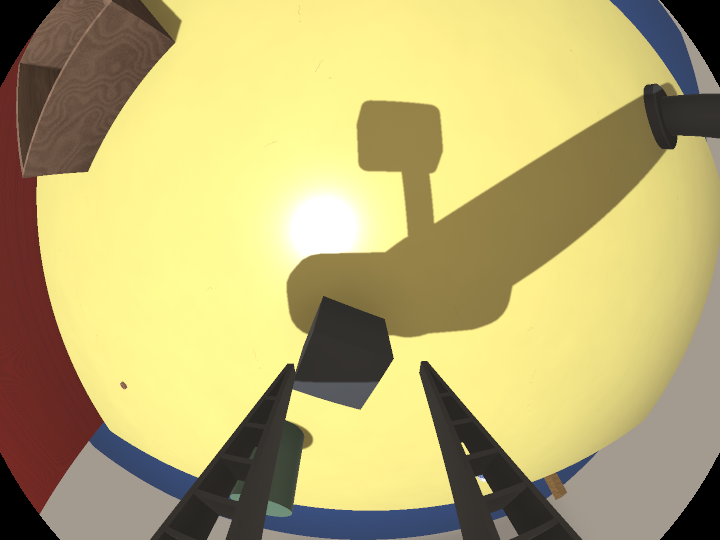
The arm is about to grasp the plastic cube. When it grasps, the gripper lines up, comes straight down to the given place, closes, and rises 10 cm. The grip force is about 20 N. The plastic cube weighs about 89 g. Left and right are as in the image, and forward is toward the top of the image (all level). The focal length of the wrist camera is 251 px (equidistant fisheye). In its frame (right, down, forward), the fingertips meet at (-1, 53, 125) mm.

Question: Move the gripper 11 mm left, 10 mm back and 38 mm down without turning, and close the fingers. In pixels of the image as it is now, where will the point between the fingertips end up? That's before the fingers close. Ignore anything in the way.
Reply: (341, 345)

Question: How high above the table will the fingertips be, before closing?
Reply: 15 mm

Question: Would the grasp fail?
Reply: No

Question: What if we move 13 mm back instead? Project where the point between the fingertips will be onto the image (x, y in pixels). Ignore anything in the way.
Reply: (357, 387)

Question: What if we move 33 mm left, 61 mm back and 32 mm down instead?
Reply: (314, 402)

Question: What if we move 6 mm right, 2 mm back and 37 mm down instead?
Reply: (366, 336)

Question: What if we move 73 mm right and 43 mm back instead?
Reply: (466, 410)

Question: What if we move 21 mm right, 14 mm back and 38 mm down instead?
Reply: (387, 348)

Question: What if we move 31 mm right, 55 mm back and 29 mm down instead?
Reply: (399, 398)
